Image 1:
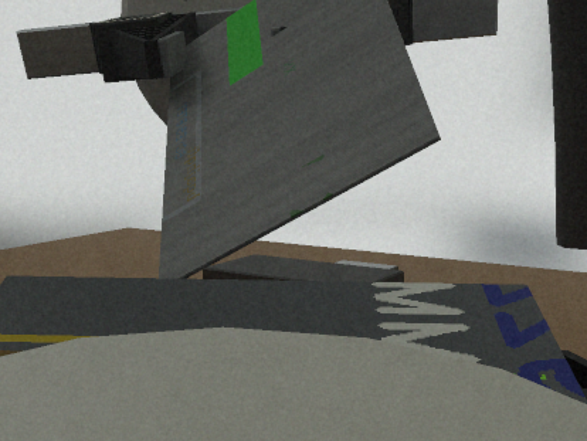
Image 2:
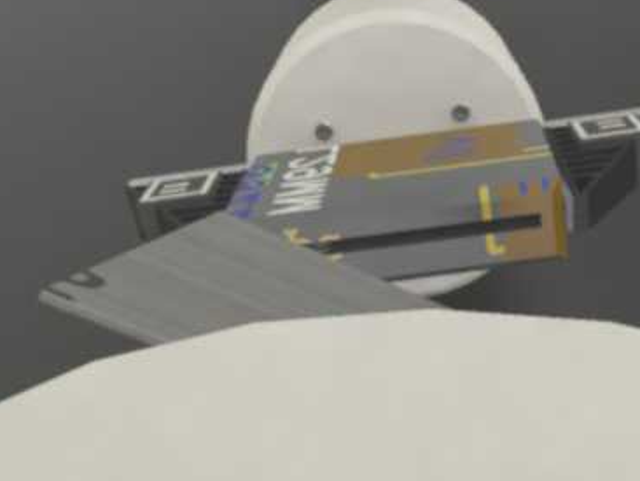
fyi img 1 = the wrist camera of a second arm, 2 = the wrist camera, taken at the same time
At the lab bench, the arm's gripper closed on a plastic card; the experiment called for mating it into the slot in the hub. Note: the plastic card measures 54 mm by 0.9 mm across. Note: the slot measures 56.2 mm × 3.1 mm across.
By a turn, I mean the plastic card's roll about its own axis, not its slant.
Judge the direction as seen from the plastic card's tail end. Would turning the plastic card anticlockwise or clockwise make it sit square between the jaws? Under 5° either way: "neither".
anticlockwise

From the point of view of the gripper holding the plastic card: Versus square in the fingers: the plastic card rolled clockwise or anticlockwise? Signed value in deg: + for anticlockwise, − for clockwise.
-25

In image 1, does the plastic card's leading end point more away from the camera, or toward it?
toward

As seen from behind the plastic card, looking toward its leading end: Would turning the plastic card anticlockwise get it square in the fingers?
yes
